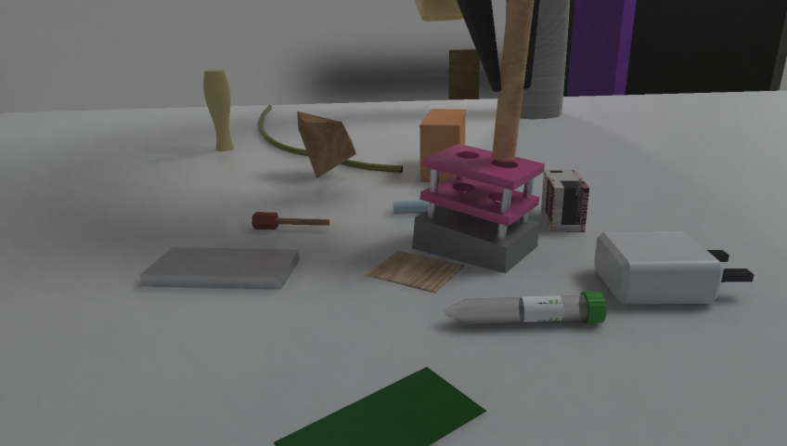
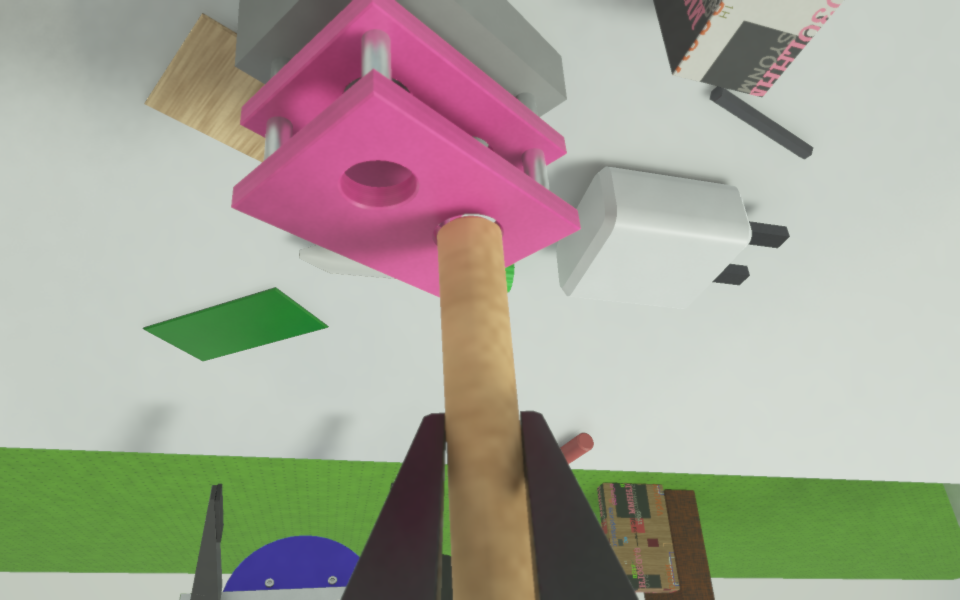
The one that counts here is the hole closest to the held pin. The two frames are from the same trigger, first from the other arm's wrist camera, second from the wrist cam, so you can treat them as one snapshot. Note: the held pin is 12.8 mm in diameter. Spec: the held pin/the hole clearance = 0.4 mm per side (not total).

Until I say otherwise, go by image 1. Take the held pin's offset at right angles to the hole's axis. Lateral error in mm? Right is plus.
-1 mm
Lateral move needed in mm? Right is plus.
1 mm
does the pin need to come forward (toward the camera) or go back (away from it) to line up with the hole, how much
forward, 3 mm
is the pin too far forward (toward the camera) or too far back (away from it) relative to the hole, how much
too far back, 3 mm
